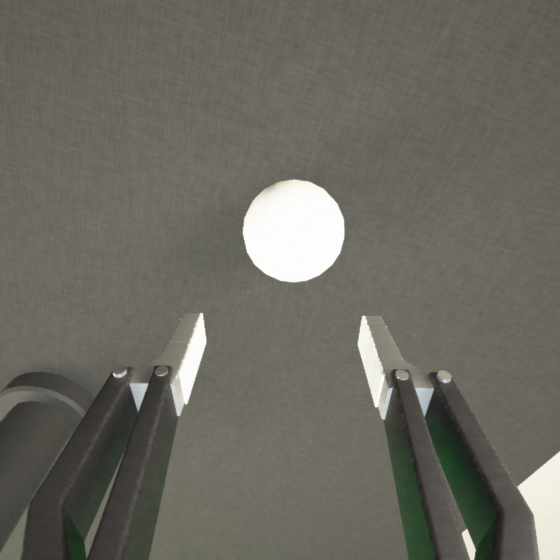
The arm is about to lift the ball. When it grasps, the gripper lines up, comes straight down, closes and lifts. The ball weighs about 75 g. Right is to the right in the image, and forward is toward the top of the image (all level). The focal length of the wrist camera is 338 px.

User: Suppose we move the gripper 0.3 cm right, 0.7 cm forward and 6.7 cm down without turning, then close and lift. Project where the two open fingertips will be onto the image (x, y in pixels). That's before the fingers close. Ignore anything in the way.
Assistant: (229, 254) and (345, 255)

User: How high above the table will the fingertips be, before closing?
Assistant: 3.4 cm

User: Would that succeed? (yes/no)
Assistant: yes

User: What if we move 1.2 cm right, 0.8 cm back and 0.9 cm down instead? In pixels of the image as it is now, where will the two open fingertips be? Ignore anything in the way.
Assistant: (234, 329) and (379, 331)

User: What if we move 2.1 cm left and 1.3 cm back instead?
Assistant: (164, 349) and (313, 351)
